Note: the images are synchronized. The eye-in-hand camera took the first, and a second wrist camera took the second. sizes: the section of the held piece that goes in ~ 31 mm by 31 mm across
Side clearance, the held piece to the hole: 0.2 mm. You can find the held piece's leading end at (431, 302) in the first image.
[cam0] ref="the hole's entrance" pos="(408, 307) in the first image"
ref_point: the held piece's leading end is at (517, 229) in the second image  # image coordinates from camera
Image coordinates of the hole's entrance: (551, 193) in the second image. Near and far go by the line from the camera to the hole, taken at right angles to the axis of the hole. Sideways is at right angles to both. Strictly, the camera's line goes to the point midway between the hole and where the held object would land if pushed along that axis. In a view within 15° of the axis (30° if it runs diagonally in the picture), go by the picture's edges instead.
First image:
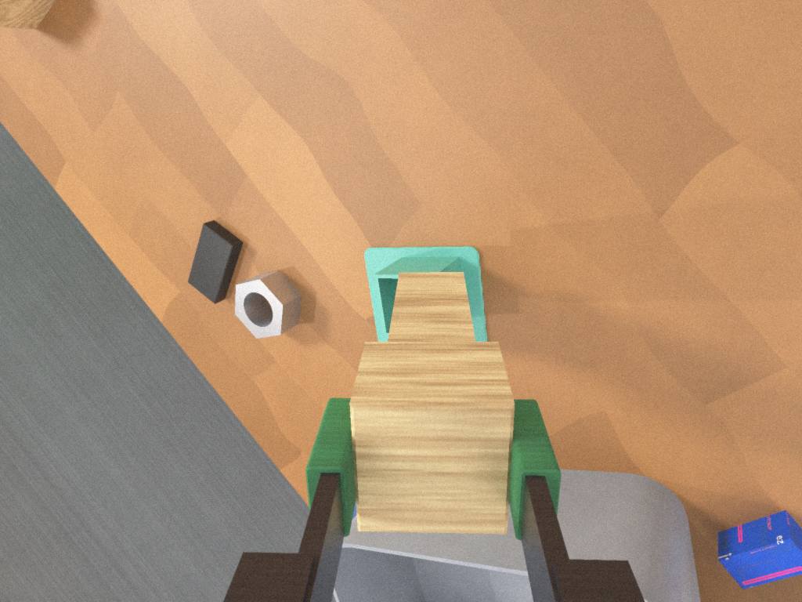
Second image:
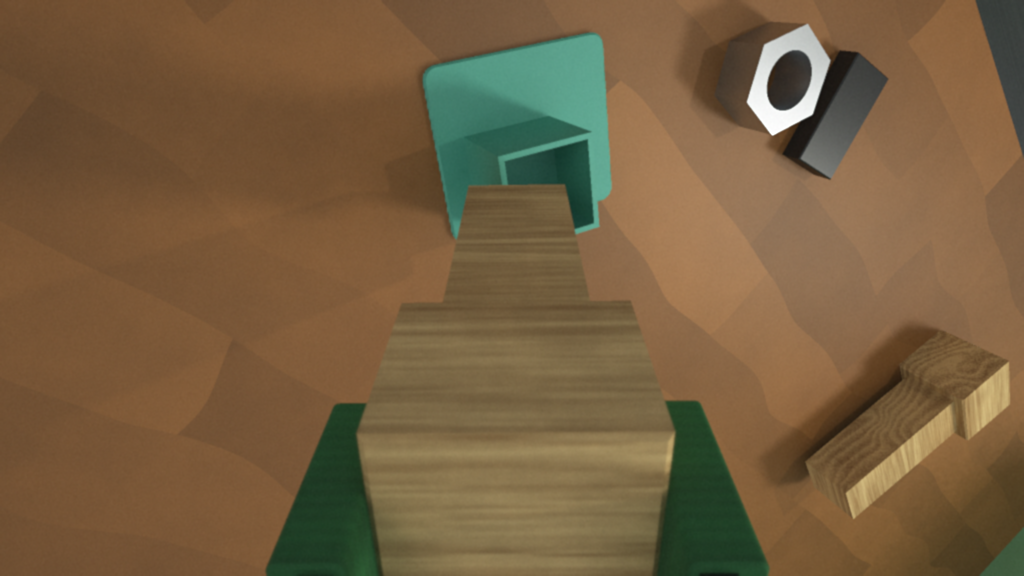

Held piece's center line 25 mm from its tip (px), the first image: (431, 322)
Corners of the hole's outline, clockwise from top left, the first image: (377, 278), (431, 279), (439, 336), (386, 333)
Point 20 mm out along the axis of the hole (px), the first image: (390, 321)
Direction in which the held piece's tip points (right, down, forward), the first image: [0.05, -0.36, 0.93]
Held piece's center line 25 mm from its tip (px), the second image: (517, 260)
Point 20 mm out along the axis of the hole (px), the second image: (580, 210)
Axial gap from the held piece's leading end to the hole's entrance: 6.8 mm
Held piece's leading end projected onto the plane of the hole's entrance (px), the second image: (509, 223)
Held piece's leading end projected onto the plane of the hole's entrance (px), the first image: (436, 297)

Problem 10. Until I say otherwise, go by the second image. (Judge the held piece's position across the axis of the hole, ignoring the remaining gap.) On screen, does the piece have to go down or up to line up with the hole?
Up

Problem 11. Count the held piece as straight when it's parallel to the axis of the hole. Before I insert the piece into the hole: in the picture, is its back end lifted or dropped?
Dropped

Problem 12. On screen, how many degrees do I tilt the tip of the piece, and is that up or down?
16°, down

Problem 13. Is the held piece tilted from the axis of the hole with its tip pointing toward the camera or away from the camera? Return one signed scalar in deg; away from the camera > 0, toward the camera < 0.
19

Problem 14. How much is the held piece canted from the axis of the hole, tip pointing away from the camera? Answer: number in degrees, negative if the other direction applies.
19

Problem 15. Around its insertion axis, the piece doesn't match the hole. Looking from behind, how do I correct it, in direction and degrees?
Counter-clockwise by 7°

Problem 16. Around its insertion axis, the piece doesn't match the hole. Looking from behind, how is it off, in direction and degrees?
Clockwise by 7°

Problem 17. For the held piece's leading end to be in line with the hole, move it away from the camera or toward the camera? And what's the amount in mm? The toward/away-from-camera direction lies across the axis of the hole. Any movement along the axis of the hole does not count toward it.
7.8 mm away

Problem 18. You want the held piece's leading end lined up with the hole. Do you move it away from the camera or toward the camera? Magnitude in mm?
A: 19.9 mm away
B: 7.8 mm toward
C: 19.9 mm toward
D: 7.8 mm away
D
